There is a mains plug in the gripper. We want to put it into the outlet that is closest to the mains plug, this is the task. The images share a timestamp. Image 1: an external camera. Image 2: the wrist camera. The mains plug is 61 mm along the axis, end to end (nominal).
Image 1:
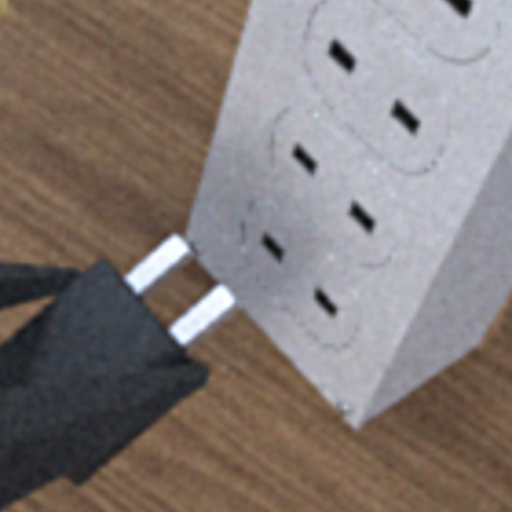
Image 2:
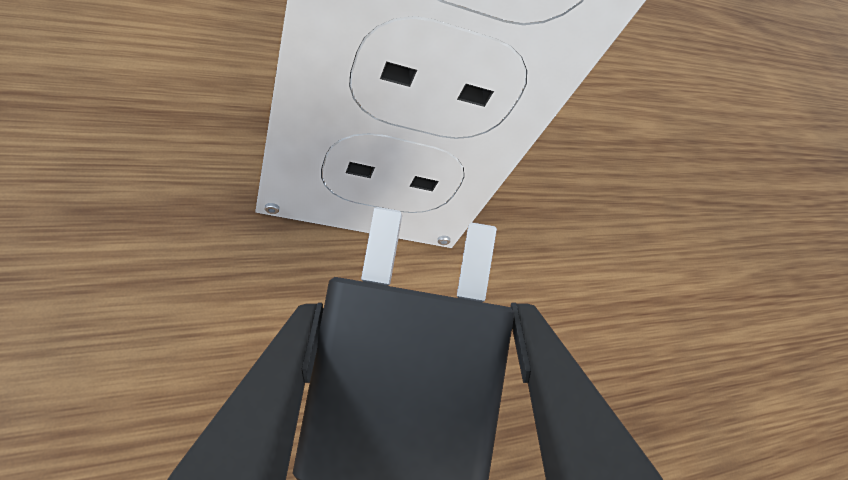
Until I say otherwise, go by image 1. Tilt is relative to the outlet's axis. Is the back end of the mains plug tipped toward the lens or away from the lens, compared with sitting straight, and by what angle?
Away from the lens, 25.9°
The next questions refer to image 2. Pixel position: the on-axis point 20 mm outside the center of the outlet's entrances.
x=439, y=141
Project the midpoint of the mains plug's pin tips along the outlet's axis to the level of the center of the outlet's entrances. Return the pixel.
x=433, y=92
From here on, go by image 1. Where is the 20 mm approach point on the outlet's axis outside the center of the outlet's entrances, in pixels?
x=274, y=225
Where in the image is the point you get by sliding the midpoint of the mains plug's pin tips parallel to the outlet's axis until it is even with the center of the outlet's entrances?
x=330, y=193
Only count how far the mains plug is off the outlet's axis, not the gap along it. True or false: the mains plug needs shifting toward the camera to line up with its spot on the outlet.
True
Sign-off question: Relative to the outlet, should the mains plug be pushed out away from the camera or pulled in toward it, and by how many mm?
In toward the camera, 2.6 mm
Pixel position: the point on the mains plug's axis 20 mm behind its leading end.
x=148, y=321
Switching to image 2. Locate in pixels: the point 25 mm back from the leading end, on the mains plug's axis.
x=417, y=324
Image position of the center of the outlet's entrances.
x=437, y=85
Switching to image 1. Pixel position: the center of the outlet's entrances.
x=333, y=188
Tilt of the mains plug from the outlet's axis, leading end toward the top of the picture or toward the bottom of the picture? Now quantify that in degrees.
8.4° up
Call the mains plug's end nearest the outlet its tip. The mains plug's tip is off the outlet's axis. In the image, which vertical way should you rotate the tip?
Down
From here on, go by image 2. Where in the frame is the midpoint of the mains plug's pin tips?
x=435, y=217
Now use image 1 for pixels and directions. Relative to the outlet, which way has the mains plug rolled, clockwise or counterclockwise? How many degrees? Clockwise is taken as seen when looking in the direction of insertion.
19.3° counterclockwise
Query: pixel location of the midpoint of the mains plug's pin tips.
x=208, y=269
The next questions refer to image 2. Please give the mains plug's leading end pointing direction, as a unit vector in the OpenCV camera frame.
[0.17, -0.98, 0.10]
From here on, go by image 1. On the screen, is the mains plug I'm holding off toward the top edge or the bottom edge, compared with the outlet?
bottom
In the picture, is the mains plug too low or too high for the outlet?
It's too low in the picture.
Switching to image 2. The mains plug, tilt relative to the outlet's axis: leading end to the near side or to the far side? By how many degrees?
25.0° to the near side
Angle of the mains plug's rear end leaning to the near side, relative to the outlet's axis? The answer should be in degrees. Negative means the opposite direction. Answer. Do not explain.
-25.0
